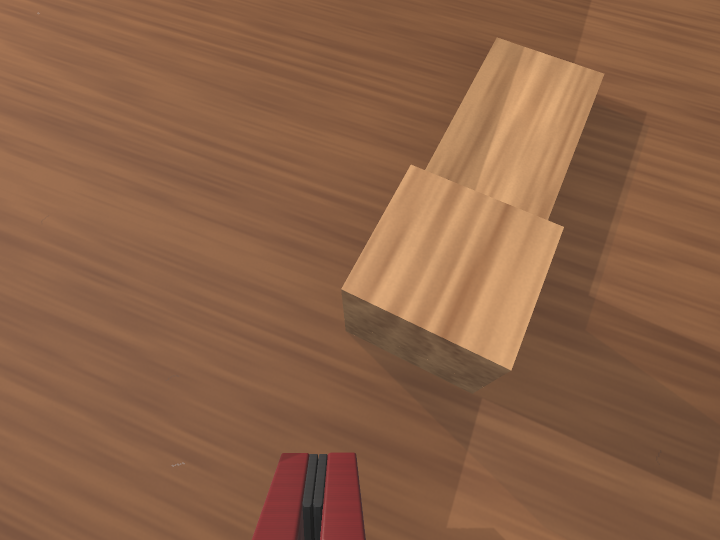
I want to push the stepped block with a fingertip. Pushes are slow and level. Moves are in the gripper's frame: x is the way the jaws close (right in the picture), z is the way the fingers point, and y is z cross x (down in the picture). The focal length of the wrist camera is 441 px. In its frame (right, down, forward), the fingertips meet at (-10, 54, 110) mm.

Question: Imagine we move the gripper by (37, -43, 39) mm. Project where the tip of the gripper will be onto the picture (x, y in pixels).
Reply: (447, 270)

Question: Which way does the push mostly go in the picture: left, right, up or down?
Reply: up

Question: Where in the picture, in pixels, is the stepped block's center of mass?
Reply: (473, 218)

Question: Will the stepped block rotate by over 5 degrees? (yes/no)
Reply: no

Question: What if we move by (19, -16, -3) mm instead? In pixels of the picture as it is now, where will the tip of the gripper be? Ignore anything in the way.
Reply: (398, 440)

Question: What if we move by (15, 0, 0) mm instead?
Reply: (379, 484)
